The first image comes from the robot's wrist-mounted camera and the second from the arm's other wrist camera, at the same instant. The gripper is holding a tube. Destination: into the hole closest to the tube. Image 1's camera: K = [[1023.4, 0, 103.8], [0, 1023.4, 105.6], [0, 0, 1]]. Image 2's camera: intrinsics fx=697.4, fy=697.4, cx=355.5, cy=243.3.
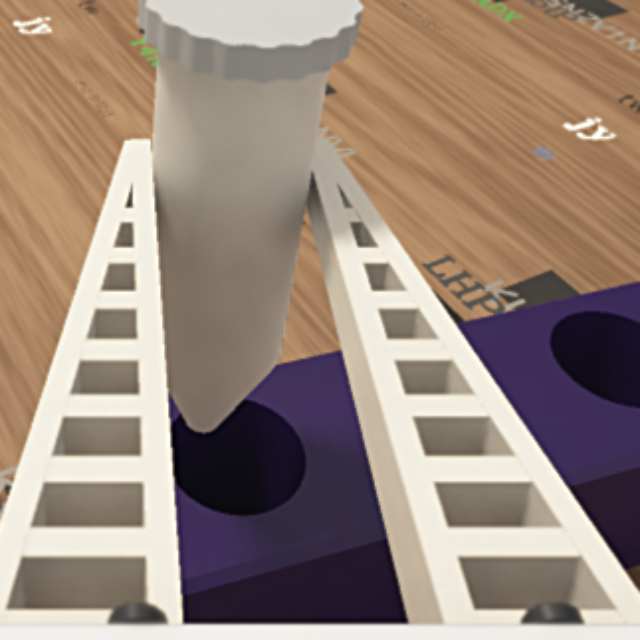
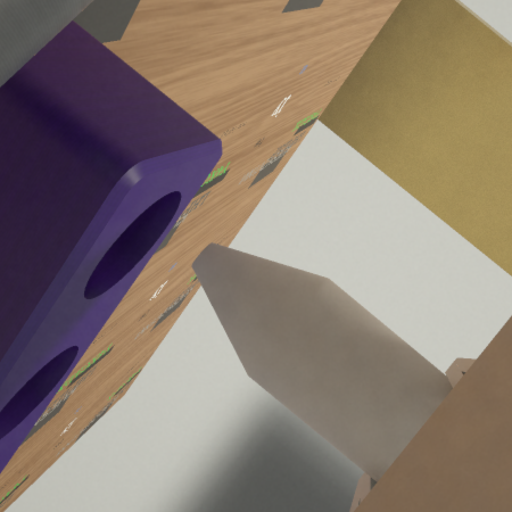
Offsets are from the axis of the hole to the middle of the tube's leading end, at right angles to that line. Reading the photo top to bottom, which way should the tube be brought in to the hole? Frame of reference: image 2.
Toward the bottom
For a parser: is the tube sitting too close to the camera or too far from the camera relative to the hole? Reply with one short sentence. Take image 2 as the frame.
It is too close to the camera.
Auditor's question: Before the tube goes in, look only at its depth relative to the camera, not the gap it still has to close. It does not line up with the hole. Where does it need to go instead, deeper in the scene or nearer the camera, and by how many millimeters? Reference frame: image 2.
Deeper in the scene, 2.9 mm
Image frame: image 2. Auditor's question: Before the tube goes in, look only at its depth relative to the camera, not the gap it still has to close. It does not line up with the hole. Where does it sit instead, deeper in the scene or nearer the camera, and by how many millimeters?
Nearer the camera, 2.9 mm
